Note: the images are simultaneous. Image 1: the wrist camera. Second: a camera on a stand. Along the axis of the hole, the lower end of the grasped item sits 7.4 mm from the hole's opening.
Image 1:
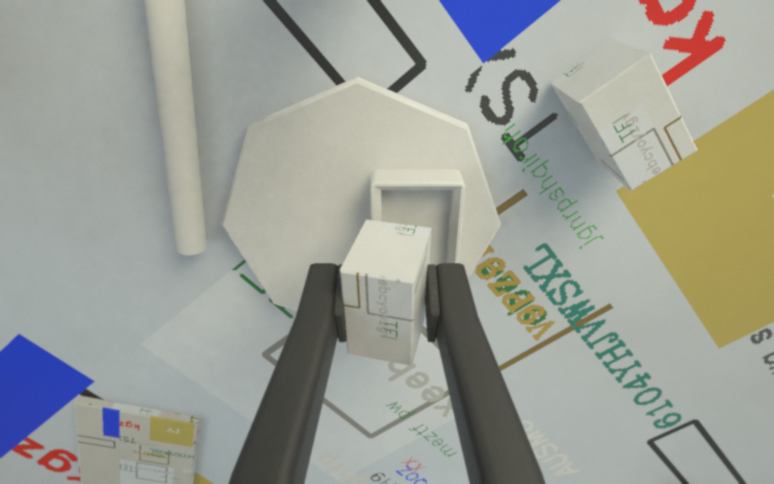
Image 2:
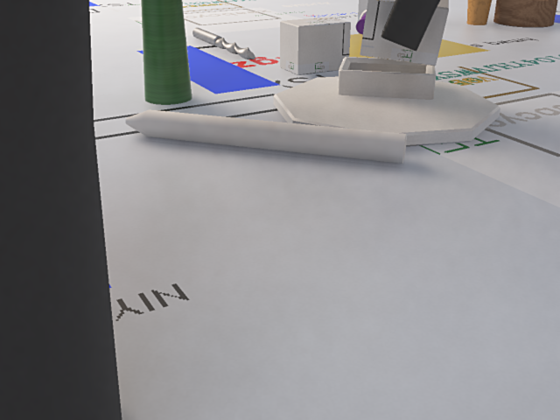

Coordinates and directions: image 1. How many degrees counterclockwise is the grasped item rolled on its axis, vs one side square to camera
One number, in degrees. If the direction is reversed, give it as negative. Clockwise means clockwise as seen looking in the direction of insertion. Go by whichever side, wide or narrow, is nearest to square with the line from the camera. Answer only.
15.7
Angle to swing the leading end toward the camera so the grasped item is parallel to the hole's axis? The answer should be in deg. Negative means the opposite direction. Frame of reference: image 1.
-4.7
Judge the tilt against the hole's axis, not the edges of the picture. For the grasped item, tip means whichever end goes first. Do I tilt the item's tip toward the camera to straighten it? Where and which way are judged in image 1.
No.
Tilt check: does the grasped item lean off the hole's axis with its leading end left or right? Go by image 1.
right
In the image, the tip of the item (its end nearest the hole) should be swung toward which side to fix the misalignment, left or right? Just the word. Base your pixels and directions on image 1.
left
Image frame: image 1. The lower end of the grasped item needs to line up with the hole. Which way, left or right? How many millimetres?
right, 6.0 mm
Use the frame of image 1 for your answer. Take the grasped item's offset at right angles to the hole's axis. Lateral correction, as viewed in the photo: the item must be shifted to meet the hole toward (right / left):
Right
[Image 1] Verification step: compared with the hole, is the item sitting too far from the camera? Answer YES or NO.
YES
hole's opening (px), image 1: (415, 242)
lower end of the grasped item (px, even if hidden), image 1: (398, 265)
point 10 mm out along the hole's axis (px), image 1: (417, 258)
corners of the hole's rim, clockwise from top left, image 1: (380, 192), (454, 192), (447, 286), (381, 286)
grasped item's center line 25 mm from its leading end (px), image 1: (377, 321)
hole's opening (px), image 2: (387, 65)
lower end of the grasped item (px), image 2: (398, 51)
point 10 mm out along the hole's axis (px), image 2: (389, 42)
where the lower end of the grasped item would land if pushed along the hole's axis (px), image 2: (397, 68)
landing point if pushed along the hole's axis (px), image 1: (398, 253)
